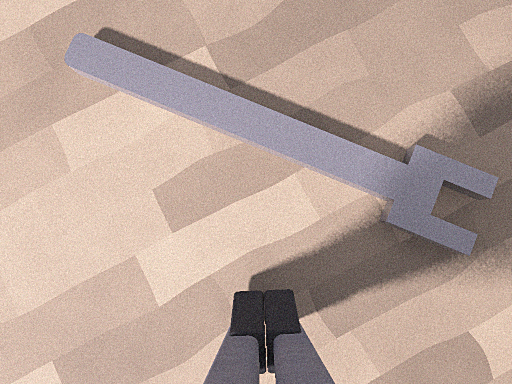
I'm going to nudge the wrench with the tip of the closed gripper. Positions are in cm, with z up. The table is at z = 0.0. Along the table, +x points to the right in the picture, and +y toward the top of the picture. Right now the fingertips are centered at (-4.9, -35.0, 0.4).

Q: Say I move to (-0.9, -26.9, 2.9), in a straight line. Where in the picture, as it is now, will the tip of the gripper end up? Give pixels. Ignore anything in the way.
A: (388, 66)

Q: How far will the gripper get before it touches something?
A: All the way

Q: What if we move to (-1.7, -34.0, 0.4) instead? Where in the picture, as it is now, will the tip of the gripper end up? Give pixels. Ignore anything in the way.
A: (351, 282)
